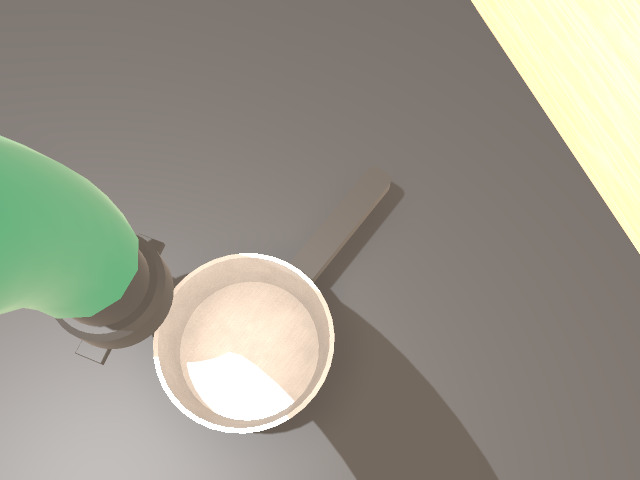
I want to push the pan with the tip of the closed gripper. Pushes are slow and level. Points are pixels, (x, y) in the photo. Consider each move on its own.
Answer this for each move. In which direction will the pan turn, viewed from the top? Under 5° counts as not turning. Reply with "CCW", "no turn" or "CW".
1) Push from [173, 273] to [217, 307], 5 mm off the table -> no turn
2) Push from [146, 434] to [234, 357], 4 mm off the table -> no turn
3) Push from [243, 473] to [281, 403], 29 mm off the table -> CCW
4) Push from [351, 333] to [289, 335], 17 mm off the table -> no turn
